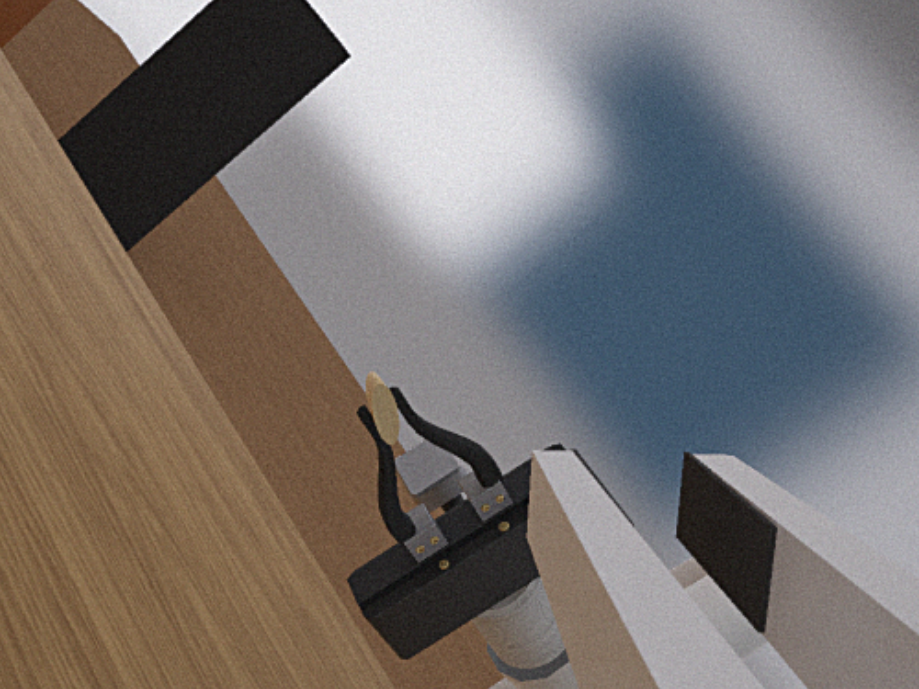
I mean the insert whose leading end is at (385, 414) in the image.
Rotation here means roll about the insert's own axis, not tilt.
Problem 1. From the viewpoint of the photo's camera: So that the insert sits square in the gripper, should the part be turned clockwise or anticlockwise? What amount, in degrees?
21° anticlockwise
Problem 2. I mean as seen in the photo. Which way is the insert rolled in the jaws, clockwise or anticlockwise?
Clockwise
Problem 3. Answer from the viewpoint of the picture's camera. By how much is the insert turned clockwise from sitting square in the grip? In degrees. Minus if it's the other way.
21
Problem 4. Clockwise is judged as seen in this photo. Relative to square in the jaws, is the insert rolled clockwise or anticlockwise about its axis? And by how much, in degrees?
21° clockwise
